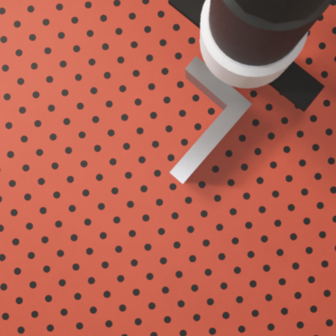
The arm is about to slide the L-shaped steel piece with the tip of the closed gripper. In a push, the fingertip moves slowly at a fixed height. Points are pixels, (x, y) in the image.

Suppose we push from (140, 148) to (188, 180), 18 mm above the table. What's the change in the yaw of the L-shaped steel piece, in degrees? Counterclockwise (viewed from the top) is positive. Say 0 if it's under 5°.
19
